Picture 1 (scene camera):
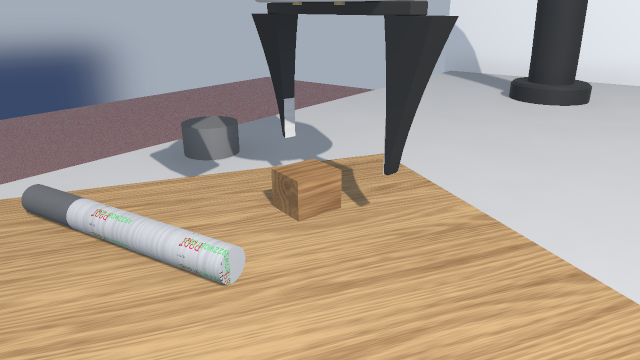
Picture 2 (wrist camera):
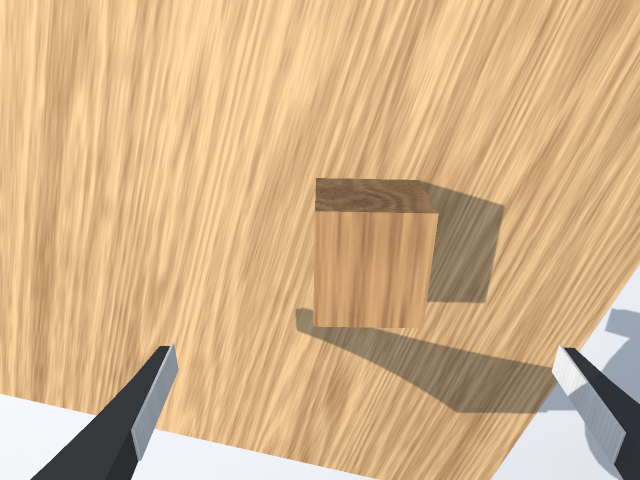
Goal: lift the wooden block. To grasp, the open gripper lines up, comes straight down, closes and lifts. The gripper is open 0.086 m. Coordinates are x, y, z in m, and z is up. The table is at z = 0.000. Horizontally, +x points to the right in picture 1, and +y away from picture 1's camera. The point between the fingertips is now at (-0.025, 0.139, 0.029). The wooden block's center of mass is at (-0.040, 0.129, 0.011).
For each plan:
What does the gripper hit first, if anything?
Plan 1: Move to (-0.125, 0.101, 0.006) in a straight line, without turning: The marker
